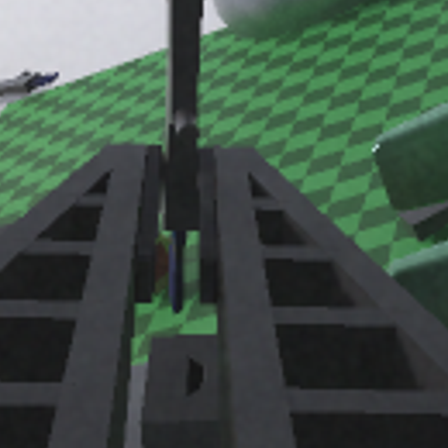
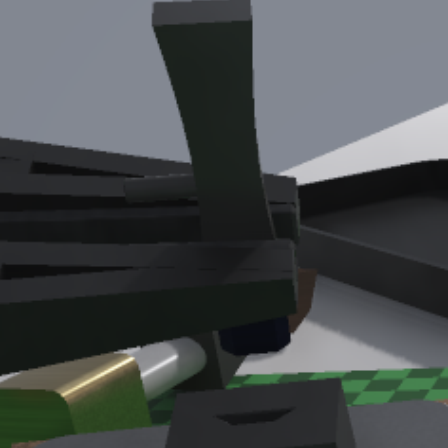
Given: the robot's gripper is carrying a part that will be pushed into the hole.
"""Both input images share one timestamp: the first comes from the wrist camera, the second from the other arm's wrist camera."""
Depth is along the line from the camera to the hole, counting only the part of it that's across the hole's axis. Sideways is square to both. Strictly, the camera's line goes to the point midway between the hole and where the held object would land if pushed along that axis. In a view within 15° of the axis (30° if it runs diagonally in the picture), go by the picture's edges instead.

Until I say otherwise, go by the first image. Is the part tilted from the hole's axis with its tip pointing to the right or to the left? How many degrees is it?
Left, 5 deg

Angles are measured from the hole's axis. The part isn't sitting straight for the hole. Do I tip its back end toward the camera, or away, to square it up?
Toward

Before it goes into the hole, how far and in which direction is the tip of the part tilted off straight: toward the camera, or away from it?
6° toward the camera

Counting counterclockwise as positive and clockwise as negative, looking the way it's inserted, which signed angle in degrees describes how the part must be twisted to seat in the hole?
-7°

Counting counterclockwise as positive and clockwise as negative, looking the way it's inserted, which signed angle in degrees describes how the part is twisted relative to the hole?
7°

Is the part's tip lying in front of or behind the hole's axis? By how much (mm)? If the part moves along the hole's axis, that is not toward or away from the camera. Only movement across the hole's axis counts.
Behind, 2 mm

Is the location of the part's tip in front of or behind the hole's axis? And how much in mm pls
Behind, 2 mm
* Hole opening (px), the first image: [195, 375]
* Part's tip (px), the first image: [176, 303]
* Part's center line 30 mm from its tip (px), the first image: [183, 42]
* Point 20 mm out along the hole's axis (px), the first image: [184, 212]
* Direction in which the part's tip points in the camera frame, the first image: [-0.03, 0.98, 0.18]
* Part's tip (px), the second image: [256, 350]
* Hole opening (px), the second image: [253, 417]
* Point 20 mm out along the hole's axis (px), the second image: [210, 272]
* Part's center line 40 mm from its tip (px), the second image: [202, 11]
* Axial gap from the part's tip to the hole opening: 8 mm
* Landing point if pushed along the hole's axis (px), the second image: [272, 405]
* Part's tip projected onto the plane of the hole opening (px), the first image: [180, 367]

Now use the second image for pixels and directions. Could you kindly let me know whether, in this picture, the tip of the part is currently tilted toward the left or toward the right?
The tip is tilted toward the left.
